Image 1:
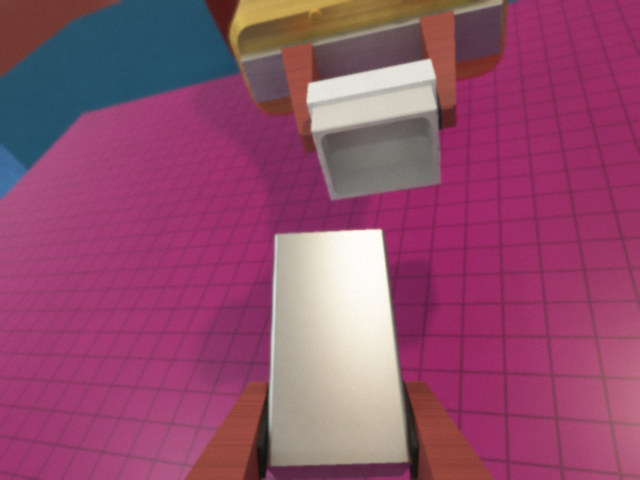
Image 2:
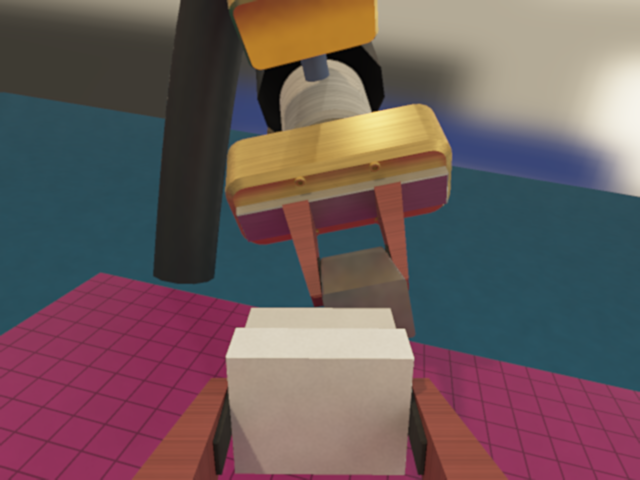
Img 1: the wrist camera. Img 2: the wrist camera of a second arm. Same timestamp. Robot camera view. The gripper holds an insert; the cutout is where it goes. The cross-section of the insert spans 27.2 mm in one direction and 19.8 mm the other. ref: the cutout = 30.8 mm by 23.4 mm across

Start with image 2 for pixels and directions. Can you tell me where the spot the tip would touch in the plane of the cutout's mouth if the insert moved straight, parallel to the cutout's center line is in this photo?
[379, 371]

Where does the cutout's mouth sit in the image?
[320, 354]

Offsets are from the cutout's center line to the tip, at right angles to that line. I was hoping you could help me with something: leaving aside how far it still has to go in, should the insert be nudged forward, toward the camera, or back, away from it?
forward

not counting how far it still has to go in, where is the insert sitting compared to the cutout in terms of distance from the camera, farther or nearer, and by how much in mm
farther, 6.6 mm

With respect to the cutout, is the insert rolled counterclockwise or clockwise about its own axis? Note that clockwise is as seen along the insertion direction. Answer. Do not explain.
clockwise

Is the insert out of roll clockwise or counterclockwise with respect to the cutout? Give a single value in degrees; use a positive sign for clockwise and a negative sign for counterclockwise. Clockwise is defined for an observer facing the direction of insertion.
+11

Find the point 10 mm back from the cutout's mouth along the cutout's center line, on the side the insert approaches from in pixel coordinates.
[321, 333]

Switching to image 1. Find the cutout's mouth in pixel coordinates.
[379, 159]

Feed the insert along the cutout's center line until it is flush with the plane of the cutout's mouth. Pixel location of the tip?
[331, 180]

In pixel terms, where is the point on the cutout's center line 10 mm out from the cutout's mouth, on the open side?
[381, 181]

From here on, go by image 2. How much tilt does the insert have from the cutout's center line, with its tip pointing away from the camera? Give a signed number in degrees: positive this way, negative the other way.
-9

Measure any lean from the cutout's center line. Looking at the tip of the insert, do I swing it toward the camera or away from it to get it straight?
Away

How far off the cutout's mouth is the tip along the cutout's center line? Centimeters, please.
2.95 cm

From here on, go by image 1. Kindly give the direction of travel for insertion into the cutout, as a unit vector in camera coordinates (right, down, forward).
[0.03, -0.74, 0.67]

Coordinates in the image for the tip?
[330, 253]

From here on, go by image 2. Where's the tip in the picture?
[369, 315]

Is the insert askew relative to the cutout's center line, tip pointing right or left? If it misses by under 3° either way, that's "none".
none

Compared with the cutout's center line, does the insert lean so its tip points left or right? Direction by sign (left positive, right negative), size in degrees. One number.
-2
